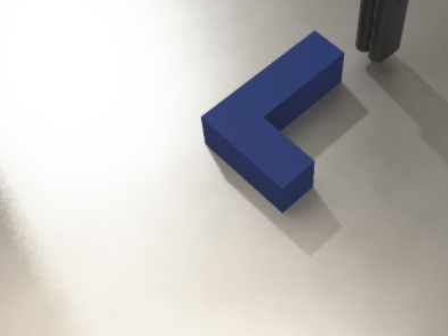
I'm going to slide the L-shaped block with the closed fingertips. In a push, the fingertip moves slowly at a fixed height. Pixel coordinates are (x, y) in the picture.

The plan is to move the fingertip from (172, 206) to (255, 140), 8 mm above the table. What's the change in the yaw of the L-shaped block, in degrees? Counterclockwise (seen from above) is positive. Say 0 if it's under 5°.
0

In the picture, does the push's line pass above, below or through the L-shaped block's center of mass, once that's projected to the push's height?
Through it

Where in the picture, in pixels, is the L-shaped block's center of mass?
(274, 117)
